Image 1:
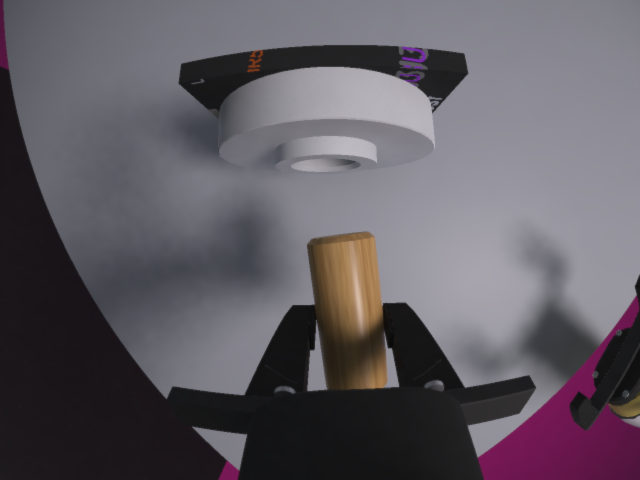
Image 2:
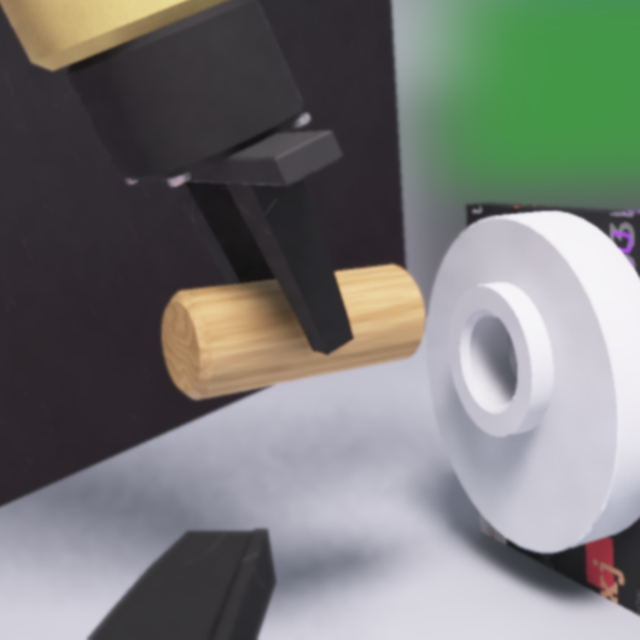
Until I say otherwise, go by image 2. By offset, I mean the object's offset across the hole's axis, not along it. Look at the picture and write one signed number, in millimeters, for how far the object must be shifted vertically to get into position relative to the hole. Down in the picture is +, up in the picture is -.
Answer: +16.9 mm
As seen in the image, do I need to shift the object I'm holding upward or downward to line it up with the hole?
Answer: downward
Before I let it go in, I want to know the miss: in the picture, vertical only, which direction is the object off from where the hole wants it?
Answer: Up
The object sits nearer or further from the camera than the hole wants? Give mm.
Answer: Nearer, 8.7 mm.
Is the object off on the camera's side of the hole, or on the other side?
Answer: the camera's side
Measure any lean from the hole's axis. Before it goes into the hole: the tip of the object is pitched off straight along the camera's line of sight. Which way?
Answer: Away from the lens
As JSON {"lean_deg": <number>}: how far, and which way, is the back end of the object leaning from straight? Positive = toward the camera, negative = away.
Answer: {"lean_deg": 6}
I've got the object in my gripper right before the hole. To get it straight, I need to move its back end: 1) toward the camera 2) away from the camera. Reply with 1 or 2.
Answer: 2
